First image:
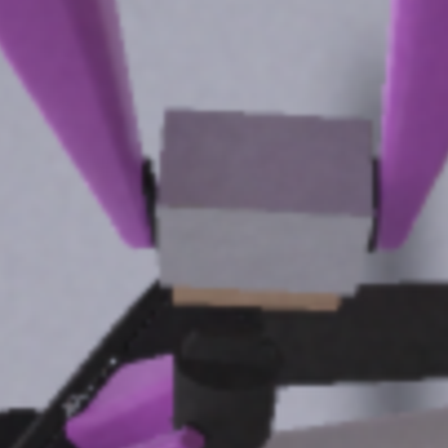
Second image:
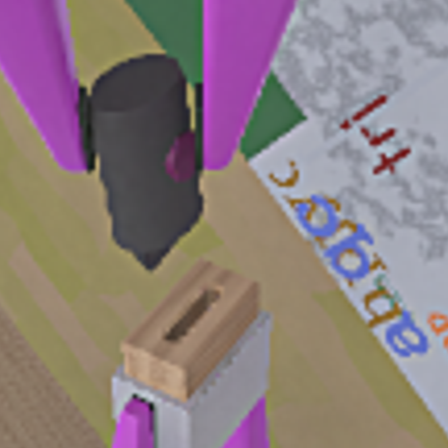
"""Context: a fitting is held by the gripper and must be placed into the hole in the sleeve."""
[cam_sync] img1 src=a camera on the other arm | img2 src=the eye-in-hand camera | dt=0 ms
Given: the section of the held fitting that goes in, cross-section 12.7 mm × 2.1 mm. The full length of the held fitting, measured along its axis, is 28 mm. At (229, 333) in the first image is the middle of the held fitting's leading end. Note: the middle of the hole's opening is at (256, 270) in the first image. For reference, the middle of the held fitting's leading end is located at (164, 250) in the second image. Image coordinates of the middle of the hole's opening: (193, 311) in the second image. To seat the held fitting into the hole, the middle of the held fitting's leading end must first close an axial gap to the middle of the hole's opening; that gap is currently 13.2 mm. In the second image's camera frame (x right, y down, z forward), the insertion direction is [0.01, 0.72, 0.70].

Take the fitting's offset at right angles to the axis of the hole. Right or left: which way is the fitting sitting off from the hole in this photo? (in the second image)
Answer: left
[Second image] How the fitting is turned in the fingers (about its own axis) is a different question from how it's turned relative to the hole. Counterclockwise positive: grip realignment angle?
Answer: +28°
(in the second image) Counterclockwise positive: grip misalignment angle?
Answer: -28°
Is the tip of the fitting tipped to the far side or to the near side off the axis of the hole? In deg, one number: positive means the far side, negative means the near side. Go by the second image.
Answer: -3
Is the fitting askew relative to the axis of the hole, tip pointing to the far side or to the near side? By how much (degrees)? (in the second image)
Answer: near side, 3 degrees
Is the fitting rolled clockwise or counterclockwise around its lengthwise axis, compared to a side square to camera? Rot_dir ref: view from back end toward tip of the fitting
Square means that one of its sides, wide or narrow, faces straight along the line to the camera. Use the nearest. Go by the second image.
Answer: clockwise
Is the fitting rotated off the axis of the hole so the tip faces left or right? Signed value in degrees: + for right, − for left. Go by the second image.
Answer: +6
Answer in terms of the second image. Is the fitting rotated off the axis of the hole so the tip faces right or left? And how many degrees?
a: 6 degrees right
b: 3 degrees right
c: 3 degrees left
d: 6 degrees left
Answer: a
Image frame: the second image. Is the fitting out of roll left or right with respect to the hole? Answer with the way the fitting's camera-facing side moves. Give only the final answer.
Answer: right
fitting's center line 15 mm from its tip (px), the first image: (225, 389)
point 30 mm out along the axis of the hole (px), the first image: (247, 368)
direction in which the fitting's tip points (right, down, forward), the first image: [0.11, -0.54, -0.83]
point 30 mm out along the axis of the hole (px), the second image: (191, 149)
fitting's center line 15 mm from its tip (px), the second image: (148, 163)
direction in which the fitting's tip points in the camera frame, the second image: [0.12, 0.75, 0.65]
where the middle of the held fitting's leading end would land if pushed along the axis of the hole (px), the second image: (166, 317)
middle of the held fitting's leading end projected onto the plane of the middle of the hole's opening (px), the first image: (232, 287)
